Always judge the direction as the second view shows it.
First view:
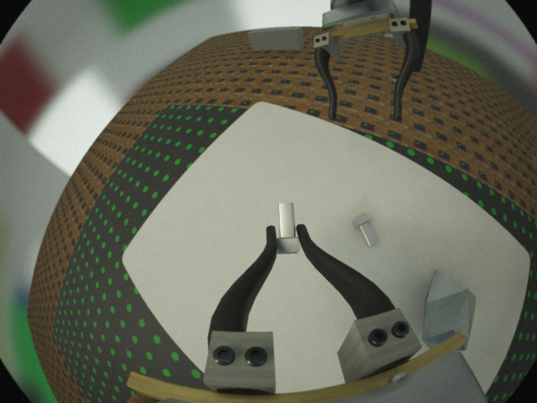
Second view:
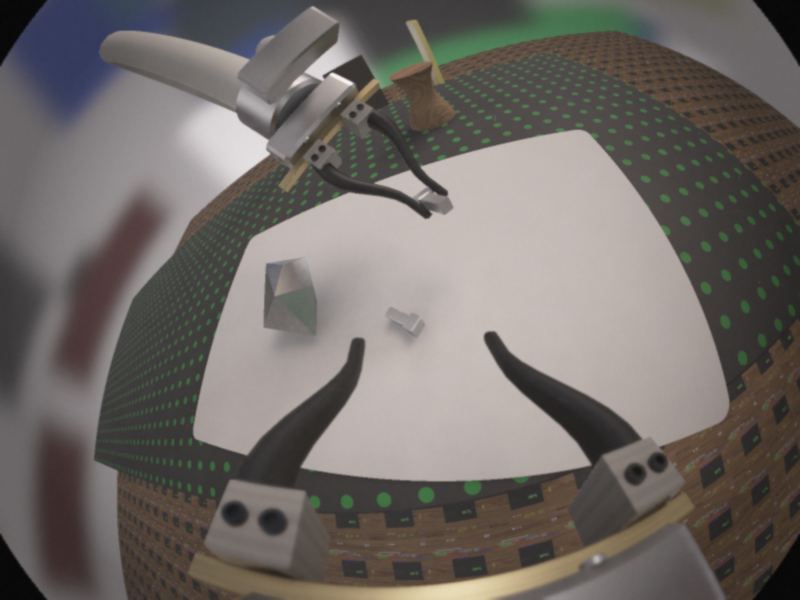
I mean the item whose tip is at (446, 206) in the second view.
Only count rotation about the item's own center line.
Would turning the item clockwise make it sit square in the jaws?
No
